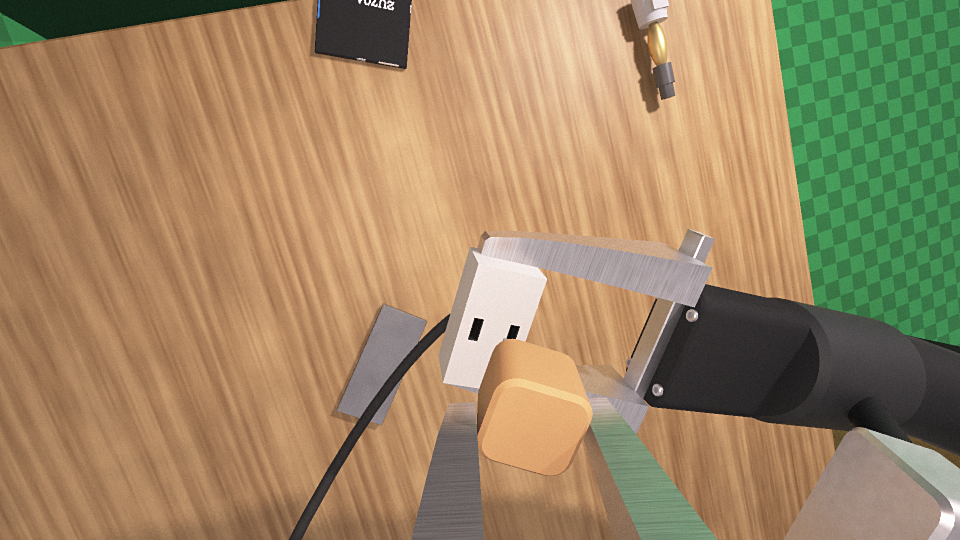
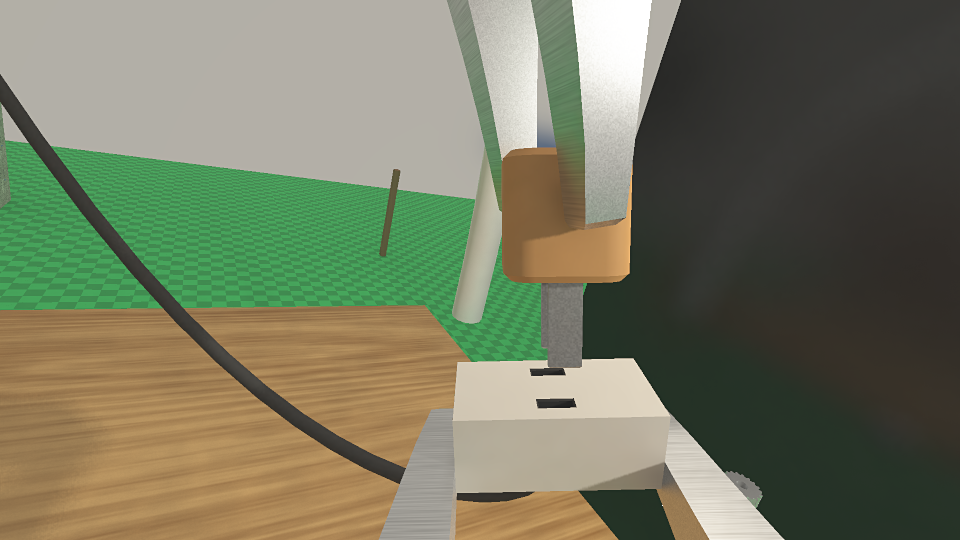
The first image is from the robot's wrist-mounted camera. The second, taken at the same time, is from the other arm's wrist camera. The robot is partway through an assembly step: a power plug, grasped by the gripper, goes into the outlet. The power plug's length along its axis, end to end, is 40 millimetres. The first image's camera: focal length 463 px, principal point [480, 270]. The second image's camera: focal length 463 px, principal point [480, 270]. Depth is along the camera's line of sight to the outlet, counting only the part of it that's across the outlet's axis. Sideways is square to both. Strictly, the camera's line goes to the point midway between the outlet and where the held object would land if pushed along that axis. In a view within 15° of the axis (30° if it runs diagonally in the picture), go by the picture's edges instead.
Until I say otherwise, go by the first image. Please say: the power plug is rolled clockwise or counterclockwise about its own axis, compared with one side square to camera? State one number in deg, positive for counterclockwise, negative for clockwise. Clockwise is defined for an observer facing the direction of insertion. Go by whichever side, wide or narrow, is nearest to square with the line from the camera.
-27
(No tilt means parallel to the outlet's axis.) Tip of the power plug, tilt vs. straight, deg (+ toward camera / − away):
-8°
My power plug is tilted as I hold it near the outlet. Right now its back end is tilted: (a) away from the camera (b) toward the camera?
b
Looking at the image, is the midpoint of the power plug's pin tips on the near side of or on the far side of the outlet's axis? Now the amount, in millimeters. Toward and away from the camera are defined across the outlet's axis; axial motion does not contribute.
far side, 4 mm
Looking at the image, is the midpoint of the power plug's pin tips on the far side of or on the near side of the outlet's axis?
far side
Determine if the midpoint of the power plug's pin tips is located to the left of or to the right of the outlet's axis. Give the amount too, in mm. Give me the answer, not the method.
right, 6 mm
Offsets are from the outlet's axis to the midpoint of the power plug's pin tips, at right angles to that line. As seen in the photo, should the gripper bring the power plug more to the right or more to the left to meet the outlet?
It should bring it more to the left.
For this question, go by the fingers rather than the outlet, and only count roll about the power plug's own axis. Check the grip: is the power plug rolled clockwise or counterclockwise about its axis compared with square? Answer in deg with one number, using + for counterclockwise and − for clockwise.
-19
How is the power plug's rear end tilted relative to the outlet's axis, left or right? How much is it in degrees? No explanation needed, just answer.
left, 8 deg
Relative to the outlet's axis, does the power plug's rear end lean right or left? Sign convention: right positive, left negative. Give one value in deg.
-8
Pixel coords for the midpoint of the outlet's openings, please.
[494, 332]
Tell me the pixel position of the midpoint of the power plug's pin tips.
[521, 352]
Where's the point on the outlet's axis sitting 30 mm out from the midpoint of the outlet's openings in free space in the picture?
[515, 384]
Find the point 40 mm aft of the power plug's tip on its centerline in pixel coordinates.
[534, 431]
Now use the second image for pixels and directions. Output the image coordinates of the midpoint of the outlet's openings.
[551, 386]
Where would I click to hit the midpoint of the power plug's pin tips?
[559, 356]
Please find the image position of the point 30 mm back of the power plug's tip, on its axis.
[561, 207]
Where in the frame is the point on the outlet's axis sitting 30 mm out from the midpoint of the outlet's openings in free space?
[555, 259]
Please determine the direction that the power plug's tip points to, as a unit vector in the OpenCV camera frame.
[0.01, 0.99, 0.13]
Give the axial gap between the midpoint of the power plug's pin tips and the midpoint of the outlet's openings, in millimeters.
11 mm
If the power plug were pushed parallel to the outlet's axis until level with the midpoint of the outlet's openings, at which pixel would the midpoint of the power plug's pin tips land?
[558, 404]
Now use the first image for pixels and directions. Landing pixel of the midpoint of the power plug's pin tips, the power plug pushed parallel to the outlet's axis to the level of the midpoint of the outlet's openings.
[513, 335]
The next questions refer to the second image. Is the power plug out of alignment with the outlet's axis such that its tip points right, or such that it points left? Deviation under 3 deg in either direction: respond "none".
none
